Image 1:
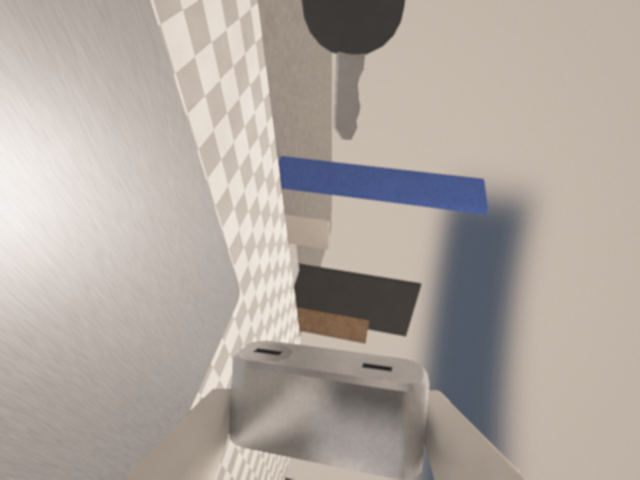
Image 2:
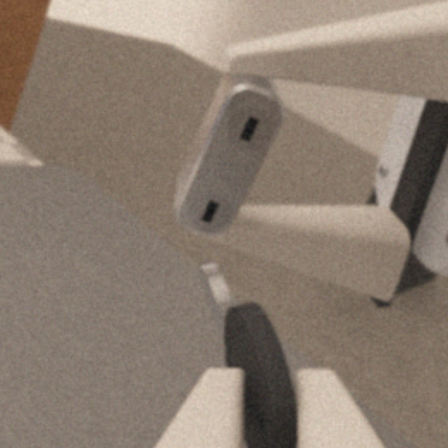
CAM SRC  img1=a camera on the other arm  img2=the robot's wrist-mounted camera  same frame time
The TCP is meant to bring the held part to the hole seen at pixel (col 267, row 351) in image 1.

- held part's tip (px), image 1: (346, 139)
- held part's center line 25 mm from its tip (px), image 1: (352, 26)
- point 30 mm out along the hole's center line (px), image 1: (273, 230)
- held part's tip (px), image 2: (204, 265)
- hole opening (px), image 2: (210, 211)
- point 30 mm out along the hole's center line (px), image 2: (211, 272)
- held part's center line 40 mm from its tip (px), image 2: (280, 437)
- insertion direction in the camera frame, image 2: [-0.09, -0.32, 0.94]
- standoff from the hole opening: 0.0535 m
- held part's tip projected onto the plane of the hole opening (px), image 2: (203, 155)
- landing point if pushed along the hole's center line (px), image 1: (333, 348)
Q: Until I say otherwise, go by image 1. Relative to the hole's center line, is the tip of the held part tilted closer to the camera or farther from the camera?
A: farther
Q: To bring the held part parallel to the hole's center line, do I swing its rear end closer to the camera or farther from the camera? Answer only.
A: farther
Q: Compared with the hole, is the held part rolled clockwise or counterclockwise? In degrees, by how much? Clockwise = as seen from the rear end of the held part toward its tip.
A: counterclockwise, 25°
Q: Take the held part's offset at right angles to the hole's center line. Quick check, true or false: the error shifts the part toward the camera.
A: False
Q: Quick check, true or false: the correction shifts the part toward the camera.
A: True
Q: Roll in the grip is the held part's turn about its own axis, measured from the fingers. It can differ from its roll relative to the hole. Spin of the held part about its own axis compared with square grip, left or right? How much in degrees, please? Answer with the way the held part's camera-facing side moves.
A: left, 1°
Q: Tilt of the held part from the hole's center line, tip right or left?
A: right
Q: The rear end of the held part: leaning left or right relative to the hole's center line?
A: left
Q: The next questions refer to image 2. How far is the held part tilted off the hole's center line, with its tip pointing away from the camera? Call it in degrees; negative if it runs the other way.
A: -4
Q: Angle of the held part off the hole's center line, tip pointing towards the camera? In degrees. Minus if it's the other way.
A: 4
